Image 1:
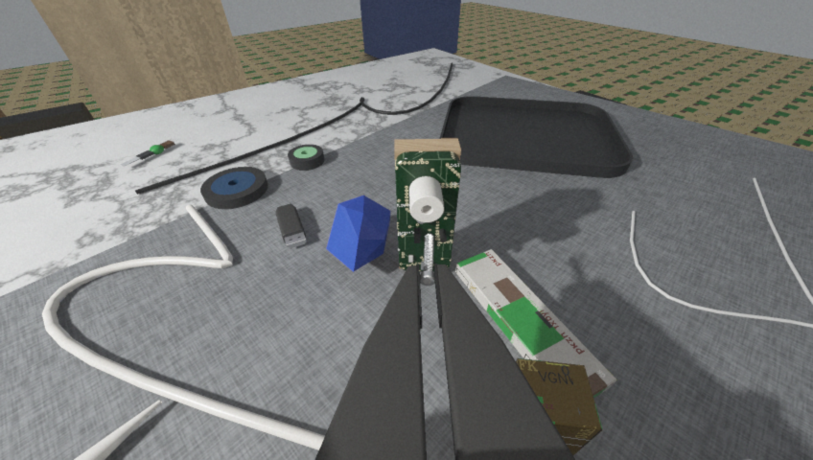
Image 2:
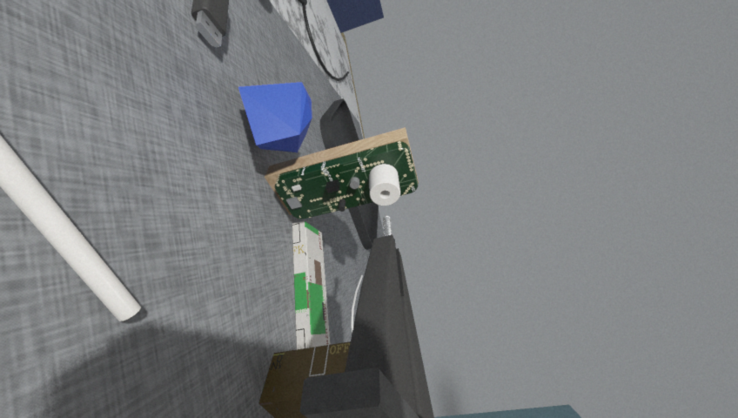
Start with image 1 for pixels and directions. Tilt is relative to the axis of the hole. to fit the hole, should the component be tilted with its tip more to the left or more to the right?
left
